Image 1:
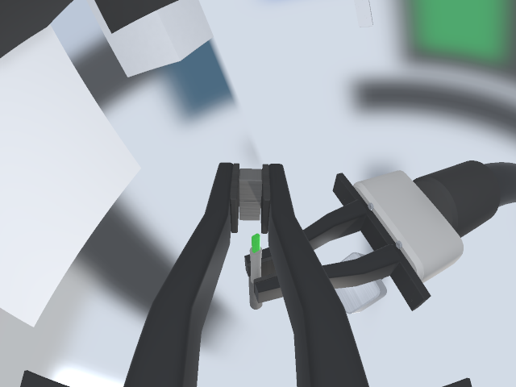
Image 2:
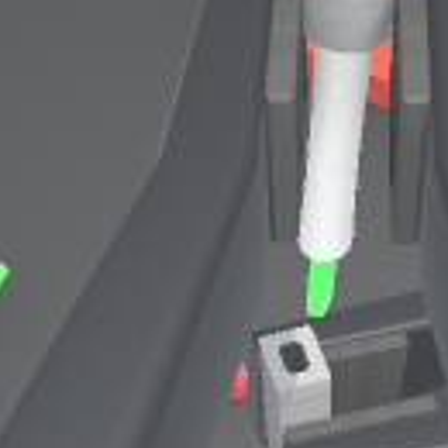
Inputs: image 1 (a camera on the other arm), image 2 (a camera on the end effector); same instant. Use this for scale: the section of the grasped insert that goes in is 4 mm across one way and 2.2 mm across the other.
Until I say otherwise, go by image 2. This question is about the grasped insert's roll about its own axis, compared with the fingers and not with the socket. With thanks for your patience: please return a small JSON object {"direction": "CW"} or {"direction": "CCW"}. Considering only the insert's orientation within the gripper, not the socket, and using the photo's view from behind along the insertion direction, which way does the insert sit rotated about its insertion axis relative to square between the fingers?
{"direction": "CW"}

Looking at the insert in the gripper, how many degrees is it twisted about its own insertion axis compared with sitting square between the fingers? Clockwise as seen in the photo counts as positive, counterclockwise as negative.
18°

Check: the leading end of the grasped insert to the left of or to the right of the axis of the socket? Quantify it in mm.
3.3 mm right

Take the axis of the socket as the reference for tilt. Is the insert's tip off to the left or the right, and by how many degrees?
The left, 4°

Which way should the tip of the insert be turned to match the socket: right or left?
Right

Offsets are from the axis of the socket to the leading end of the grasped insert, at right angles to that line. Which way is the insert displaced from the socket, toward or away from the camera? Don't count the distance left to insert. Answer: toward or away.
toward

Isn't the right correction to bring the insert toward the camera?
No

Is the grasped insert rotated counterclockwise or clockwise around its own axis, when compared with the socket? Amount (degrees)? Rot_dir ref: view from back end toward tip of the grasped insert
37° clockwise

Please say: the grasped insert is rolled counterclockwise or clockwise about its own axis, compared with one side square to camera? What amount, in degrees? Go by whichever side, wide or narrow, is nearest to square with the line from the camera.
Hard to tell from this view: somewhere between 31° clockwise and 1° counterclockwise. A closer look or another angle would help.
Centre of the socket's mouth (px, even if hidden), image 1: (249, 214)
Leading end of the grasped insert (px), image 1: (255, 236)
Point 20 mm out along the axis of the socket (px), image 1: (249, 239)
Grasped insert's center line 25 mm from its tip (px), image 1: (255, 264)
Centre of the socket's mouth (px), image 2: (294, 357)
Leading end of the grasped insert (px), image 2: (319, 304)
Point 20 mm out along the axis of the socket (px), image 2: (288, 250)
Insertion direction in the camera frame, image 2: [-0.02, 0.76, 0.65]
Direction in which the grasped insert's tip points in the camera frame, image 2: [-0.10, 0.75, 0.65]
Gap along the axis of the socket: 13.0 mm
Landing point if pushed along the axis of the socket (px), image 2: (321, 371)
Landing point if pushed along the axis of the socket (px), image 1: (256, 218)
